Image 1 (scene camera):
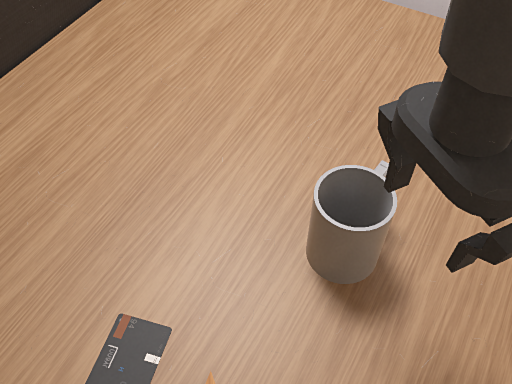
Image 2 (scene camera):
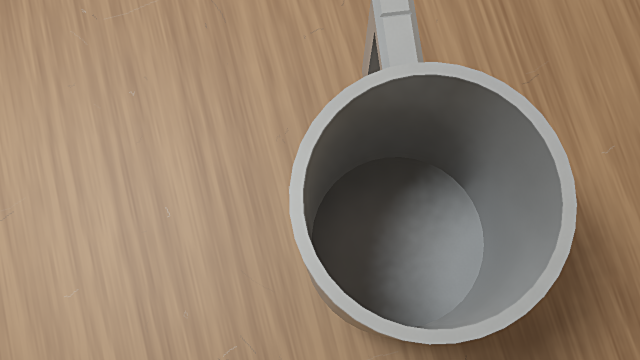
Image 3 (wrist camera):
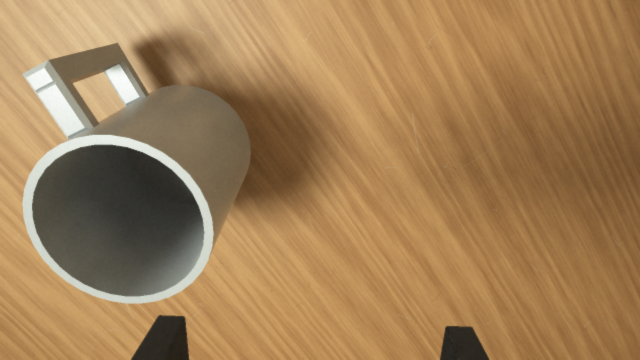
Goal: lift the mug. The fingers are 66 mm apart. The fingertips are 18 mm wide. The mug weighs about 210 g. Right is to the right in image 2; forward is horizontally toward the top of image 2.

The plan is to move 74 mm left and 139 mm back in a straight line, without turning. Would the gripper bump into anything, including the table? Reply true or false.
false
